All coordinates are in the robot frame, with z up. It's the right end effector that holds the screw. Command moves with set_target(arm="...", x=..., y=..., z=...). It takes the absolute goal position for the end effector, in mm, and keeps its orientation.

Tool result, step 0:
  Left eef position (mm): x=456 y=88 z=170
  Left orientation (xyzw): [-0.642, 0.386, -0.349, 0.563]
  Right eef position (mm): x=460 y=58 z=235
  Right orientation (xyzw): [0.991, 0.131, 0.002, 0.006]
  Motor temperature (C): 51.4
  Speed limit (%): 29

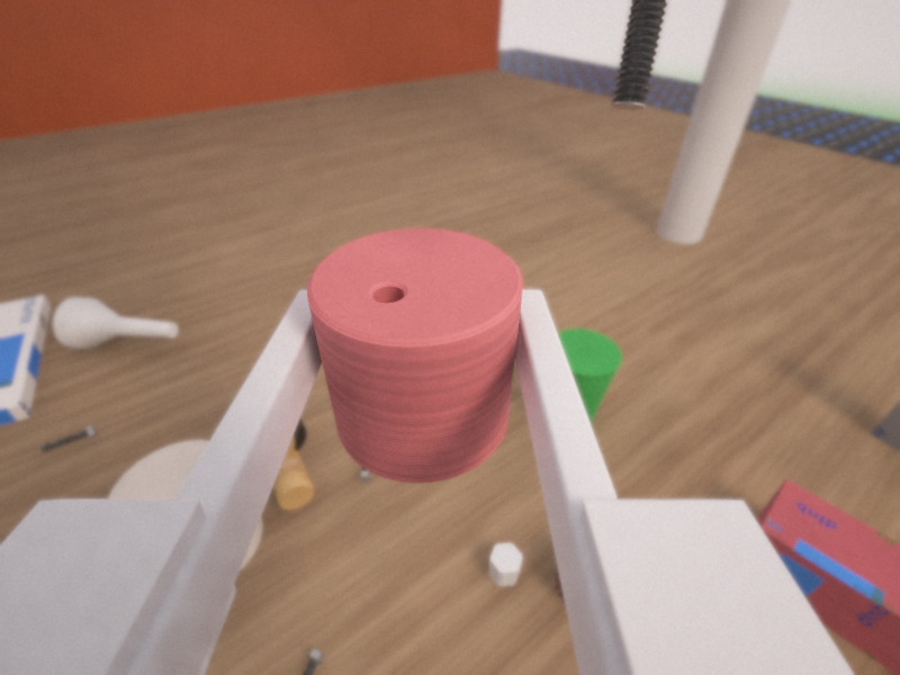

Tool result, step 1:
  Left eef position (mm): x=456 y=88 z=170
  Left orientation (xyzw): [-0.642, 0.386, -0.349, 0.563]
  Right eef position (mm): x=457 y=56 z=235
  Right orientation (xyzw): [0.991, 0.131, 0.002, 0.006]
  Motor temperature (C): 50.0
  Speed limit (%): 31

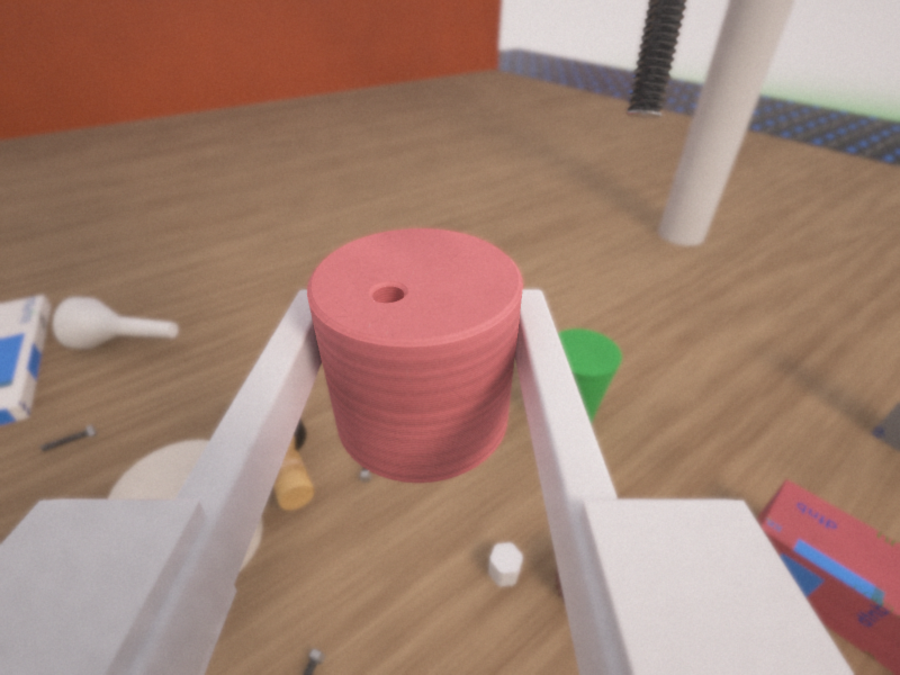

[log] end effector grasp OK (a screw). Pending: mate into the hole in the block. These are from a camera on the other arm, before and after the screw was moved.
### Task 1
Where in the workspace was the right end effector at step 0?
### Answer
x=460 y=58 z=235
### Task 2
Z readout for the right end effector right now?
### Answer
235 mm
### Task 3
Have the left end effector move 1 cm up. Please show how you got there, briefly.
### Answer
Now at x=456 y=88 z=170
Move by x=0 y=0 z=10
x: 456 + 0 = 456
y: 88 + 0 = 88
z: 170 + 10 = 180
=> set_target(arm="left", x=456, y=88, z=180)
